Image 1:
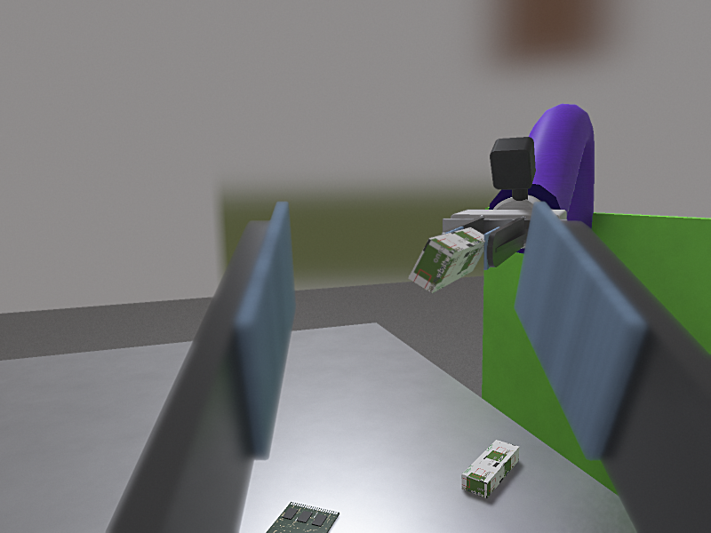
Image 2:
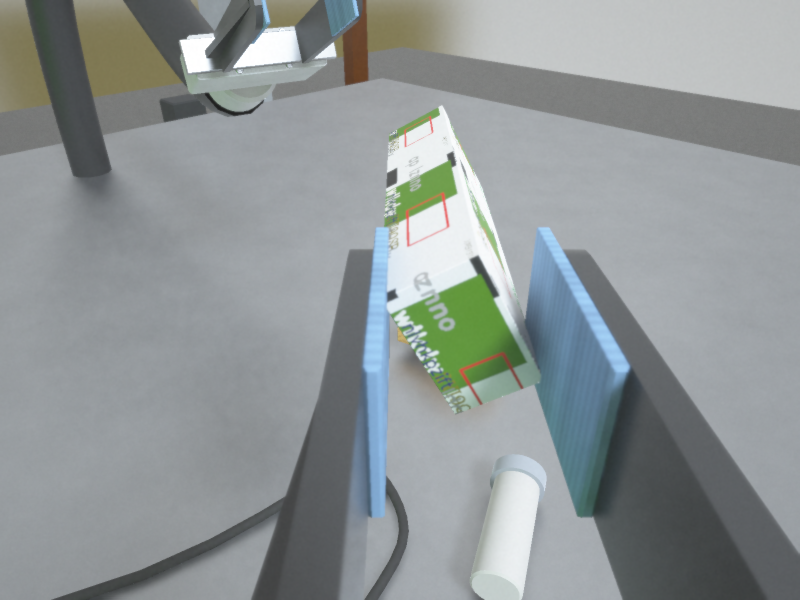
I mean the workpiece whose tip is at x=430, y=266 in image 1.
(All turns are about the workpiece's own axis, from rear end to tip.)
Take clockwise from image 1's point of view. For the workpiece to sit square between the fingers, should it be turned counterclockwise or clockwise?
Counterclockwise
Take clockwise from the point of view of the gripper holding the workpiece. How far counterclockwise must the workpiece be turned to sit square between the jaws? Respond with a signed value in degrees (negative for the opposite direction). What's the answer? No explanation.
-28
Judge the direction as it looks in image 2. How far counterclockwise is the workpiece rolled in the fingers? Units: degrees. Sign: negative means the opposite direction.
28
